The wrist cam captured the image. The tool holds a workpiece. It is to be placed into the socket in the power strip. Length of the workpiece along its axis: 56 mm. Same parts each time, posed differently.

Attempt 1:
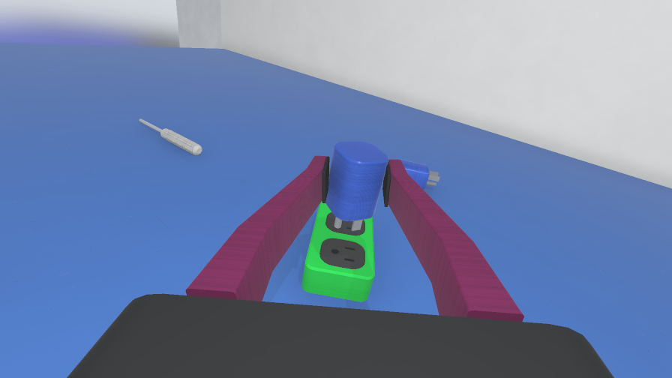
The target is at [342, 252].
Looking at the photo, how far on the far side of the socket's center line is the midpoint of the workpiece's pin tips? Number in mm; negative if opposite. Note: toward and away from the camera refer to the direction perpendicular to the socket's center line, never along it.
-3.8
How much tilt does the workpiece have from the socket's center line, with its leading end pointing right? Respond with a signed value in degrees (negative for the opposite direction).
0
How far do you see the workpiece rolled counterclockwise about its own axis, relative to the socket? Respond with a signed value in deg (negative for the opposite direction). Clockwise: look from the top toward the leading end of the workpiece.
30

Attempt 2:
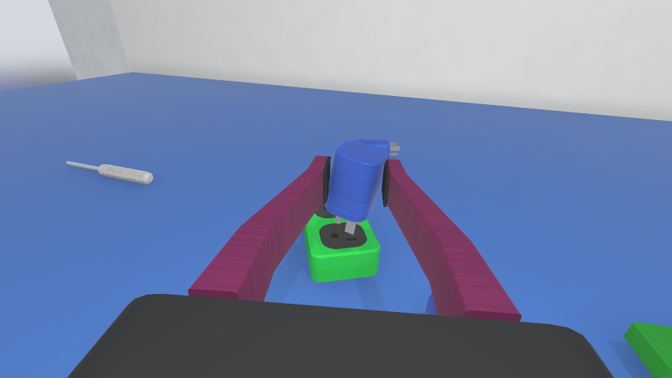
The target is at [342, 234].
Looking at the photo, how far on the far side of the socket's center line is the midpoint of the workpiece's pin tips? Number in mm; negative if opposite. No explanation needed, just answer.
-9.6
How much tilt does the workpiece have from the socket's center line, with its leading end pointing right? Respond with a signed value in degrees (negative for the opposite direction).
-8
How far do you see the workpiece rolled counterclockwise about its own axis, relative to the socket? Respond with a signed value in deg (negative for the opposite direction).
-34

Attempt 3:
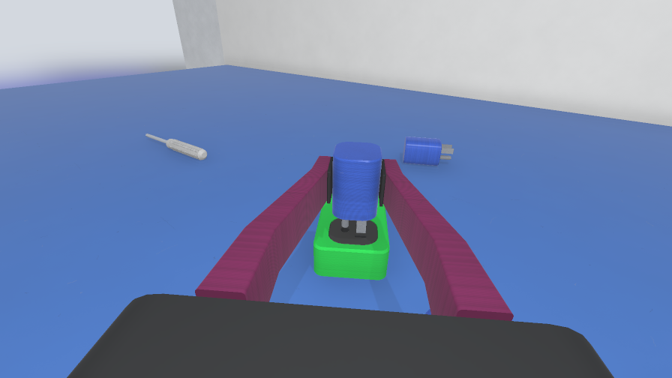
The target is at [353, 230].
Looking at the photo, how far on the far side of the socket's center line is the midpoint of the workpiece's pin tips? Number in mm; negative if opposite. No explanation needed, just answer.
0.0
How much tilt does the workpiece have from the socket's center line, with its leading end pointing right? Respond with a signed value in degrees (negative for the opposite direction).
0
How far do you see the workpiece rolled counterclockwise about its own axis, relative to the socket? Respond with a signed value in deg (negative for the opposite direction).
0

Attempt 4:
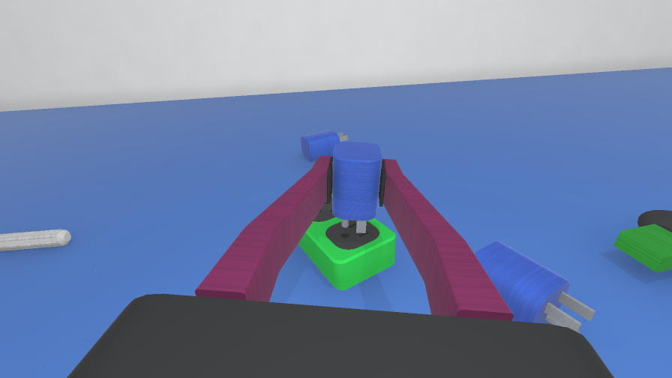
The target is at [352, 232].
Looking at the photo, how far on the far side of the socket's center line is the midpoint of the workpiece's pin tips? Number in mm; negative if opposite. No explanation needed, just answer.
1.8
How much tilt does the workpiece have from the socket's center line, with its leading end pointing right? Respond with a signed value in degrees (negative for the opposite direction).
-4
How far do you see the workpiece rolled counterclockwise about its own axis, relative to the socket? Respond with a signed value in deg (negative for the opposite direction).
-37

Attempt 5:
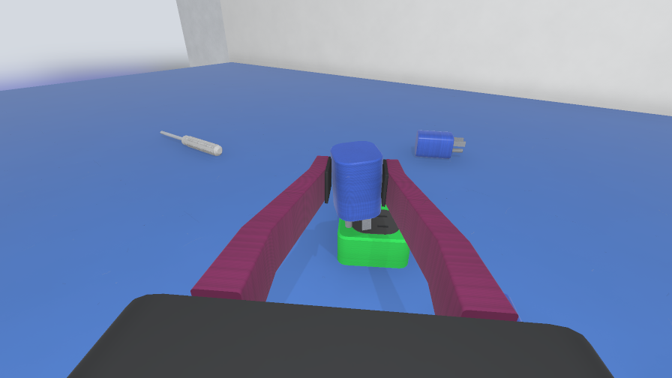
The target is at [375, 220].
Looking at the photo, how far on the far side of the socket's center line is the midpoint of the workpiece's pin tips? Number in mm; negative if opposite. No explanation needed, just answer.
-7.9
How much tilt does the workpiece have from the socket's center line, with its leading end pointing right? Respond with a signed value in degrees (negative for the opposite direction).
3
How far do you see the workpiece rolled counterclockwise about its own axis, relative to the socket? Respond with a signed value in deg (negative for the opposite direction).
16

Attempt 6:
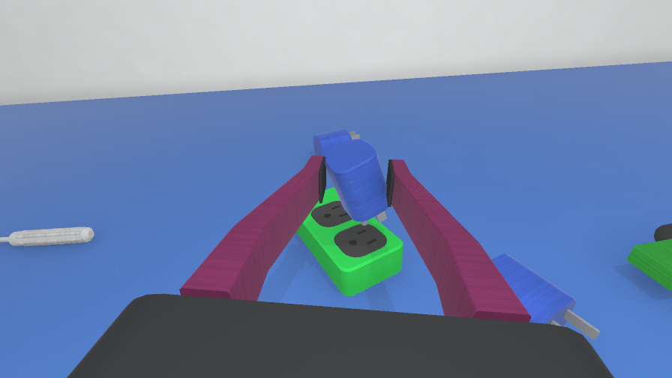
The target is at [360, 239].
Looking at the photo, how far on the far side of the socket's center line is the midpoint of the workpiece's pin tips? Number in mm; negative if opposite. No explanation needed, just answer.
8.1
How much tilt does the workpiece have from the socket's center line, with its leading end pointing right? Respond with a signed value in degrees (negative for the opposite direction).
14
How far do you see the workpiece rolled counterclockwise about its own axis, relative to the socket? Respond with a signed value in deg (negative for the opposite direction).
-6

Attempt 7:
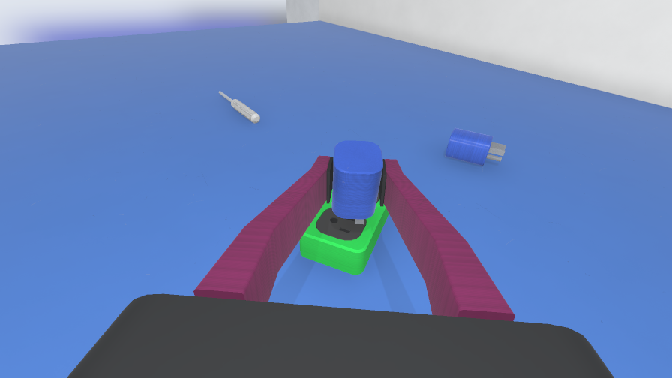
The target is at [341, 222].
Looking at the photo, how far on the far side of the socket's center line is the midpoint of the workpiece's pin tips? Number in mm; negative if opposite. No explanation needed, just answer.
3.3
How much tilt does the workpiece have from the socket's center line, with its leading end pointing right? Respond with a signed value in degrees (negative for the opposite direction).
-1
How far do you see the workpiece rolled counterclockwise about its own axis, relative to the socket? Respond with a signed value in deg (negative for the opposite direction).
22
